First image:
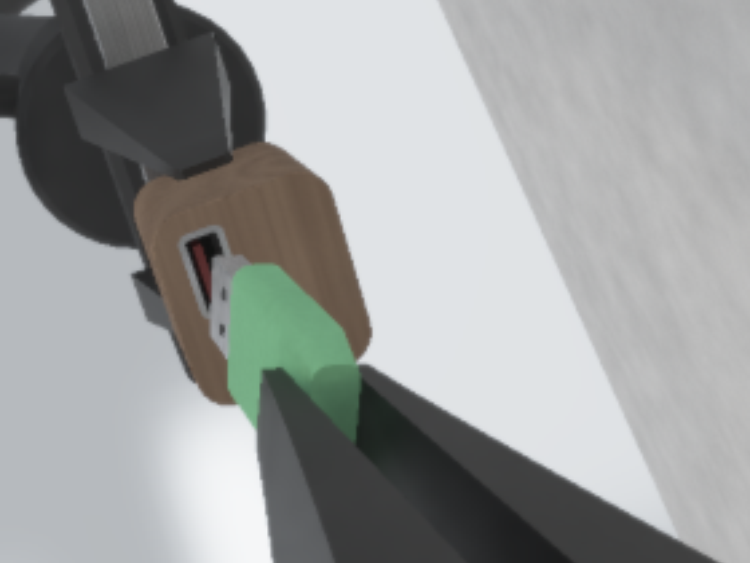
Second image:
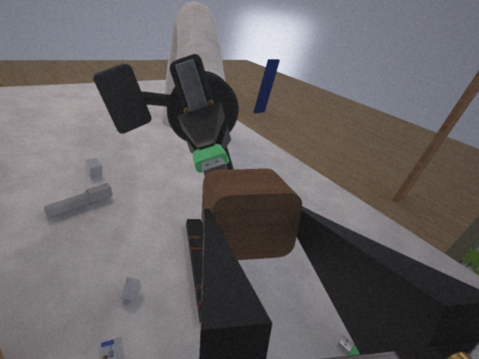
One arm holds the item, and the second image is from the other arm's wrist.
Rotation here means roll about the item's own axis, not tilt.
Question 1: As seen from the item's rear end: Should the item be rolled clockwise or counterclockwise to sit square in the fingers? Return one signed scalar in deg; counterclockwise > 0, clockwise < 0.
0
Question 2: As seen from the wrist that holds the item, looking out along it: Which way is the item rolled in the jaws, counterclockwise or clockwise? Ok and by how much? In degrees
0°
